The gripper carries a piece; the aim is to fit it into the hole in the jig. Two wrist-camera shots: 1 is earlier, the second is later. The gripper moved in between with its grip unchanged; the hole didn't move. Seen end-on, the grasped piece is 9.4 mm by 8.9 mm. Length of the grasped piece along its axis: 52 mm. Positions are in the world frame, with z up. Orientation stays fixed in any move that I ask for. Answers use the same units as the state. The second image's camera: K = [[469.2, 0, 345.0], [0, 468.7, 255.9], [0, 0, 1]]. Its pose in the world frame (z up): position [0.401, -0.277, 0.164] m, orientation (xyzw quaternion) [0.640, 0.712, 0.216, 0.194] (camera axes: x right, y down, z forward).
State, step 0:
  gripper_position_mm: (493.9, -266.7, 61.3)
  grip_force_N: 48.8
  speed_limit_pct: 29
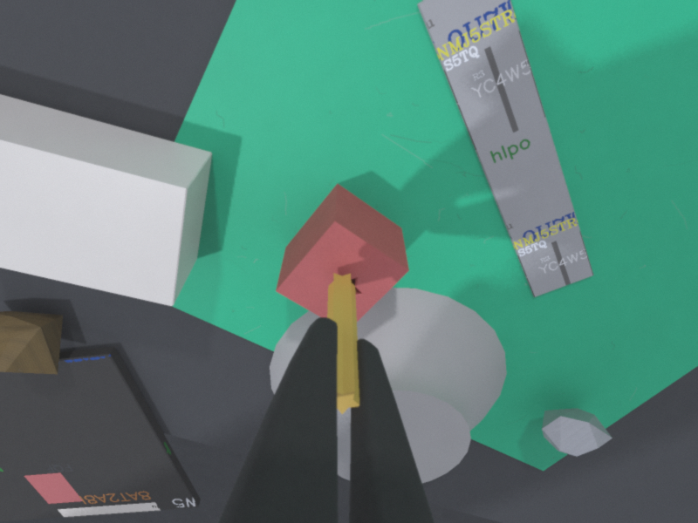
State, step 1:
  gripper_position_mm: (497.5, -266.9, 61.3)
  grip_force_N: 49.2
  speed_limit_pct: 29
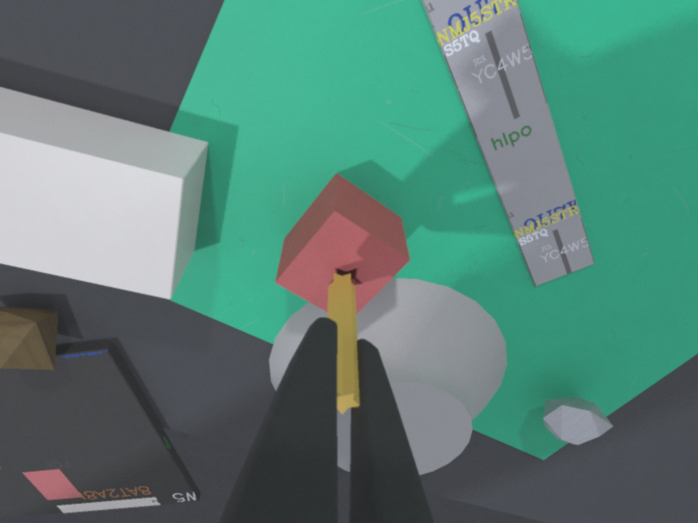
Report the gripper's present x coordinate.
497.5

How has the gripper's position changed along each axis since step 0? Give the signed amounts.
(3.6, -0.2, 0.0)

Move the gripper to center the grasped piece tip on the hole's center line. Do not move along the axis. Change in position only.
(0.9, 1.7, 0.0)

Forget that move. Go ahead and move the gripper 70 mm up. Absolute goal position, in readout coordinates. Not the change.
(497.5, -266.9, 131.3)
